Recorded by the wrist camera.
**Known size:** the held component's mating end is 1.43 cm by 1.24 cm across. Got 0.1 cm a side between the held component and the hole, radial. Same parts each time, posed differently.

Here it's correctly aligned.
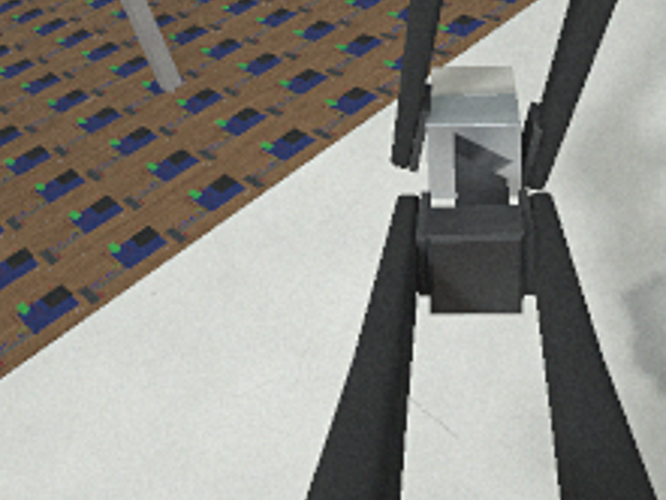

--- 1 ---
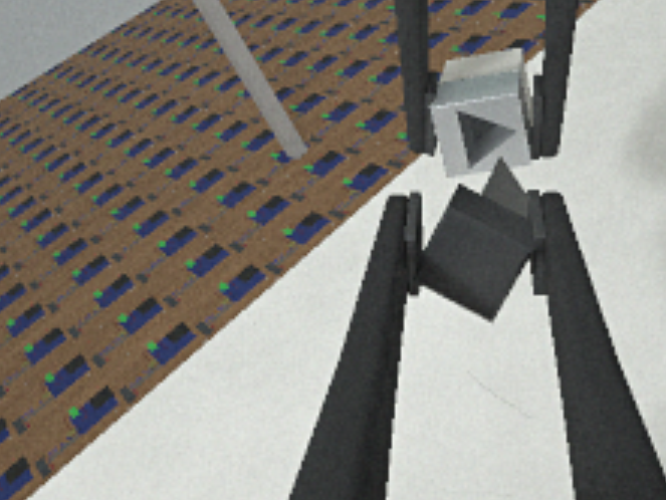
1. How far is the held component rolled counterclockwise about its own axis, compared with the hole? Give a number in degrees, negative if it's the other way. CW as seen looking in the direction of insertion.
-36

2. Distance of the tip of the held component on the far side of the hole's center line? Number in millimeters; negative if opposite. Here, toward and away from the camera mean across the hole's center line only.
2.9

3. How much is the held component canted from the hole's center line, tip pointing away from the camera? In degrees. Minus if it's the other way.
2

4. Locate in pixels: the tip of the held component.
(502, 186)

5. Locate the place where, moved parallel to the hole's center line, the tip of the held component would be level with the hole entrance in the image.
(506, 150)

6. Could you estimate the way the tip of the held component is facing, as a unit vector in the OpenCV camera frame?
[0.21, -0.29, 0.93]

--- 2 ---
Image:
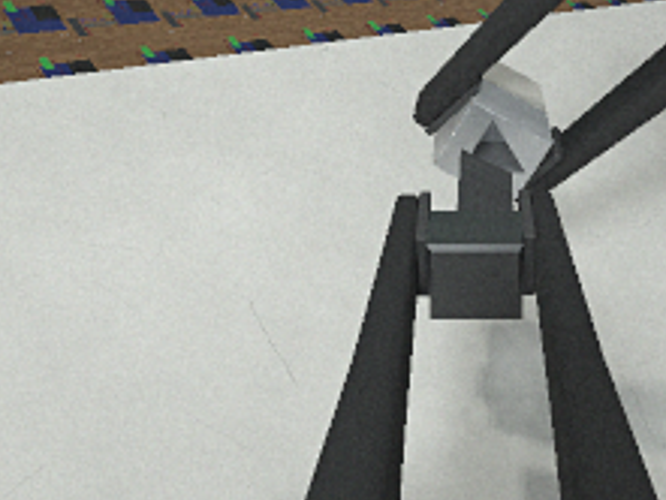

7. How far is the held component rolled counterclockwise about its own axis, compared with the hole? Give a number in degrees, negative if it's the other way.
31

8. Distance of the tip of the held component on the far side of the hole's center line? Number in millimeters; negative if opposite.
-1.5

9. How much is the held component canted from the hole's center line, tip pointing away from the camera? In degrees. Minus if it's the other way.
-5

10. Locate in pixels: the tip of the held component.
(478, 173)

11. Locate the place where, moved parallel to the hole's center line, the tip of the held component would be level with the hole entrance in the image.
(477, 150)

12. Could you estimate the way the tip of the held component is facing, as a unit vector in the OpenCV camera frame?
[0.04, -0.47, 0.88]

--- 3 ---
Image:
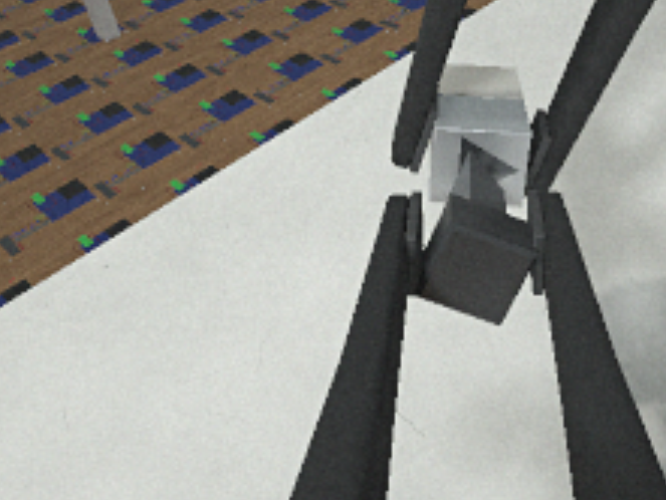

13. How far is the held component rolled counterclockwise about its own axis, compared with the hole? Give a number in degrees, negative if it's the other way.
-18

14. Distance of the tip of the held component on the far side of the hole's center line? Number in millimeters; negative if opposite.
1.0

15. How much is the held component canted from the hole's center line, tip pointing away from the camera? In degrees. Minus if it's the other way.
2

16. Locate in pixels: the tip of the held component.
(474, 179)

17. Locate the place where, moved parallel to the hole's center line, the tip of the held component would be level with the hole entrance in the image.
(473, 173)

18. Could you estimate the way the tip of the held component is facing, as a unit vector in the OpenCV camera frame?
[0.01, -0.39, 0.92]

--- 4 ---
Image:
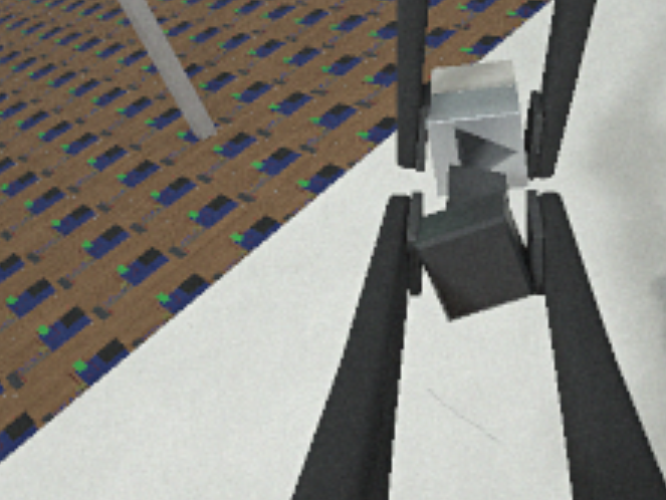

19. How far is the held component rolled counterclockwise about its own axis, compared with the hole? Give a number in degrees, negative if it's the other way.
13

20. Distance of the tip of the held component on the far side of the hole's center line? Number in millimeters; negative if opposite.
3.2

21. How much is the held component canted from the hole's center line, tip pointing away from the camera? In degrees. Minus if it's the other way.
2

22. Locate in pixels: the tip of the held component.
(474, 183)

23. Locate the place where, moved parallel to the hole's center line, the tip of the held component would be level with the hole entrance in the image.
(474, 167)

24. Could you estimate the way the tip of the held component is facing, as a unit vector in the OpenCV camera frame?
[0.01, -0.33, 0.94]
